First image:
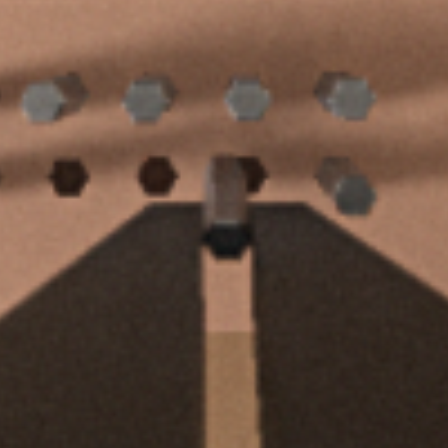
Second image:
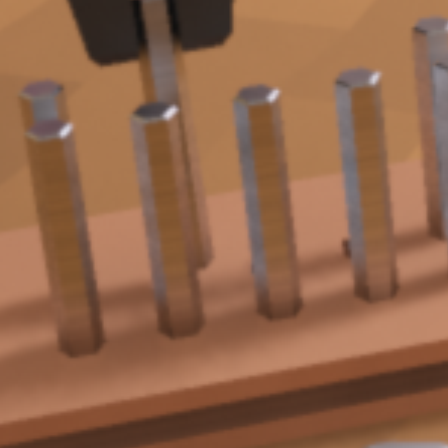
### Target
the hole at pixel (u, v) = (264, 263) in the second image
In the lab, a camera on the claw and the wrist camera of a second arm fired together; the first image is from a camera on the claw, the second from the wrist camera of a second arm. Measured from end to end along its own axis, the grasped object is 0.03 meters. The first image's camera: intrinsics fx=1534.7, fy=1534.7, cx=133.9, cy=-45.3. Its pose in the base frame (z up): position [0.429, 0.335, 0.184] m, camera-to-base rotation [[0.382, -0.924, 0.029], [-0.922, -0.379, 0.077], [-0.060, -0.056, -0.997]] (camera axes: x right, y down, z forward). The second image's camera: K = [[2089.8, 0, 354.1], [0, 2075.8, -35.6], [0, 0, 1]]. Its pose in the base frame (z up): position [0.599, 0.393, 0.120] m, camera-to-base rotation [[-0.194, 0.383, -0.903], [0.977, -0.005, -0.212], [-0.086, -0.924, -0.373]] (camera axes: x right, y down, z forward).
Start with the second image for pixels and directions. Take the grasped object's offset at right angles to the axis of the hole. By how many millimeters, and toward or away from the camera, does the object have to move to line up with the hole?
1 mm away from the camera.

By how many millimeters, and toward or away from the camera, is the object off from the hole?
1 mm toward the camera.

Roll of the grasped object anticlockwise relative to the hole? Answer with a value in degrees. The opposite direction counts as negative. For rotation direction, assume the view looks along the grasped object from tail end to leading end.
0

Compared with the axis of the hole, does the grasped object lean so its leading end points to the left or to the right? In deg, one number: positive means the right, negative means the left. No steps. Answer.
+1

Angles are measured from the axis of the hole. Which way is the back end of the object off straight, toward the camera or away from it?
Away from the camera, by 7°.

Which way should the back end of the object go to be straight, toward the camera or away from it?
Toward the camera, by 7°.

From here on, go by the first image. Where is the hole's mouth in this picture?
[157, 176]

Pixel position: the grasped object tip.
[223, 171]

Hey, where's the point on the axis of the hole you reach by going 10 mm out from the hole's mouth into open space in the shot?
[153, 185]

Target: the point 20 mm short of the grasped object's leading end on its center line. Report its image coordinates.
[226, 215]

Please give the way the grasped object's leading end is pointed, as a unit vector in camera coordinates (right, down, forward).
[0.05, -0.08, 1.00]

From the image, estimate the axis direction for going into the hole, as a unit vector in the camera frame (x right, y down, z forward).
[0.06, 0.06, 1.00]

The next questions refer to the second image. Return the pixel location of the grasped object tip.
[193, 265]

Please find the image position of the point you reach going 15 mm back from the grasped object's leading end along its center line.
[172, 132]

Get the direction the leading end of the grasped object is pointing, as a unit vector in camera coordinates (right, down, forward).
[0.12, 0.96, 0.25]

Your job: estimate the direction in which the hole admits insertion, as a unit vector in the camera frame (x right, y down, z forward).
[0.09, 0.92, 0.37]

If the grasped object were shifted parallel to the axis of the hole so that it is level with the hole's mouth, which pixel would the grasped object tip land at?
[194, 279]

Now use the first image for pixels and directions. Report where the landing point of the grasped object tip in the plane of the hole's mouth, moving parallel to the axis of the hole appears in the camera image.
[223, 170]
